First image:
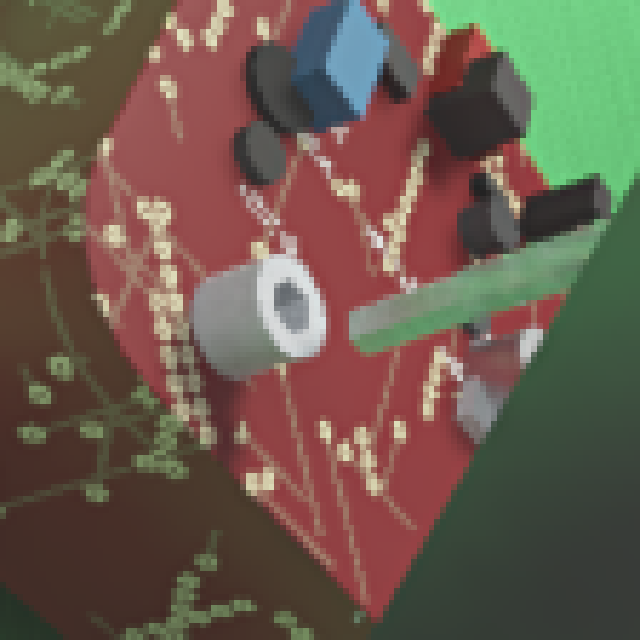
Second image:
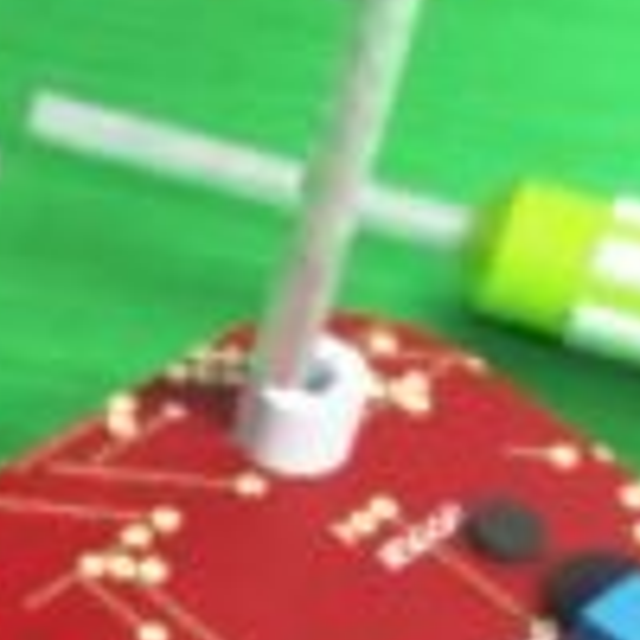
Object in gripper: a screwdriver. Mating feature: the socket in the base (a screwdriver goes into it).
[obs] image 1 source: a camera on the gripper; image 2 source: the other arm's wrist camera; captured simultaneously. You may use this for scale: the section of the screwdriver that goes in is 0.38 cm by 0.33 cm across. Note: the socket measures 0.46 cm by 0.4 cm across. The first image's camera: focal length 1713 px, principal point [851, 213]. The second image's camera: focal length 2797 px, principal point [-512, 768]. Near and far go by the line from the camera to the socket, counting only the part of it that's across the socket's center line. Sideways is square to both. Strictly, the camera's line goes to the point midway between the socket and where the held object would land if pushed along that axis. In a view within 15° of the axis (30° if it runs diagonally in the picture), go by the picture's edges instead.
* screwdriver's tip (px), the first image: [360, 332]
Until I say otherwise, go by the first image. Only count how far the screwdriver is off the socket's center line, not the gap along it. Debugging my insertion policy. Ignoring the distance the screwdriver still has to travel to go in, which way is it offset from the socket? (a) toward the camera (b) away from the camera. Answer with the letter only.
b
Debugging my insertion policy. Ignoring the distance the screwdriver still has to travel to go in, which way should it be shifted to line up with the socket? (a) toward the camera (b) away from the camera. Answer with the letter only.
a
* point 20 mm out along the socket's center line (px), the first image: [534, 227]
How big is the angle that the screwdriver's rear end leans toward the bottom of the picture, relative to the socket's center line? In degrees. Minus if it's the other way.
-1.0
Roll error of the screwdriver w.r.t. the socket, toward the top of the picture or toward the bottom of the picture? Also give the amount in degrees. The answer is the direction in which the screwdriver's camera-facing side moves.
Hard to tell from this view: probably between 26.0° up and 11.0° down. I'd look again from closer, or from another side.
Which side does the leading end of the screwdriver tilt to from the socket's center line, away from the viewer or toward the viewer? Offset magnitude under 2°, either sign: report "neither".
away
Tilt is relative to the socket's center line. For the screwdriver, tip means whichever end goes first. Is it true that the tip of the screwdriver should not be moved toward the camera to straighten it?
No
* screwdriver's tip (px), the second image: [278, 376]
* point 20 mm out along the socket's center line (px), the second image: [383, 134]
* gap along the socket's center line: 3 mm
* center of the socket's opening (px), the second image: [309, 373]
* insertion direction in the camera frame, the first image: [-0.93, 0.29, 0.25]
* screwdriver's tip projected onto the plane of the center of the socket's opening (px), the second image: [268, 406]
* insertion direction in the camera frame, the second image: [0.00, 0.62, 0.78]
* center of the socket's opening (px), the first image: [292, 306]
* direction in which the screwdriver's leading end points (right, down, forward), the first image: [-0.90, 0.29, 0.32]
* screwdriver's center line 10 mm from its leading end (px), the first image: [473, 293]
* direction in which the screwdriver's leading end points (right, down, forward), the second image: [-0.01, 0.68, 0.74]
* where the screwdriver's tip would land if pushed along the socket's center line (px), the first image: [328, 342]
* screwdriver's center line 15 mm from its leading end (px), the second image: [332, 185]
